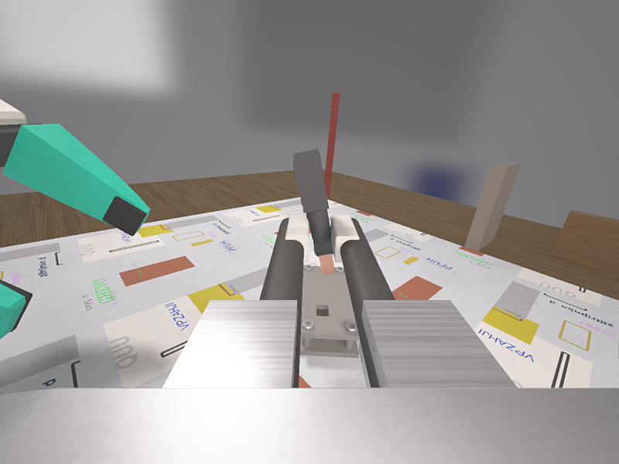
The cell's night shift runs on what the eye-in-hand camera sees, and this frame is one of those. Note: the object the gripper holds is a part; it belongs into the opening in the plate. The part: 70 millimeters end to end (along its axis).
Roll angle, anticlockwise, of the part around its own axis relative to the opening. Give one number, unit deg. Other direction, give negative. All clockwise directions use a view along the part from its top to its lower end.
1
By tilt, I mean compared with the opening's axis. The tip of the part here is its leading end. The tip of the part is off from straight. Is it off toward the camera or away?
away
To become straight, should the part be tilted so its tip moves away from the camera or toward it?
It should be tilted so its tip moves toward the camera.
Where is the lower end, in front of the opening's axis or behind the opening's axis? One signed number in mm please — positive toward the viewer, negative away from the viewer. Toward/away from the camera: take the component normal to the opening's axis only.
-2
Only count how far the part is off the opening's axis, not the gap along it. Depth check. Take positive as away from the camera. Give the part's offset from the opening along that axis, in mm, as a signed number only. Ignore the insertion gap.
+2
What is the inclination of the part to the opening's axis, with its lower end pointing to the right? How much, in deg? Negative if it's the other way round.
14
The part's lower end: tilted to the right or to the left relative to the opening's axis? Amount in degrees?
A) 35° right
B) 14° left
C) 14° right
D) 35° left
C
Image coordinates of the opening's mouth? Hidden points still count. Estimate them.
(322, 310)
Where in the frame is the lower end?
(328, 270)
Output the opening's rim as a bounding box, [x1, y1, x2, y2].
[316, 304, 329, 316]
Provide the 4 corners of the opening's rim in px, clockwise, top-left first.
(316, 304), (328, 305), (329, 316), (316, 315)
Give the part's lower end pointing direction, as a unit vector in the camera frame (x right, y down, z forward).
[0.19, 0.85, 0.49]
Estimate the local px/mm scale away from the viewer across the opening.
1.0
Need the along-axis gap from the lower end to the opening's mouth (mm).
28 mm
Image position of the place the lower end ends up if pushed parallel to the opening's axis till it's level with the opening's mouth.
(324, 308)
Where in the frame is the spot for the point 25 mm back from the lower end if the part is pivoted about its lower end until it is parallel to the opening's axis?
(332, 231)
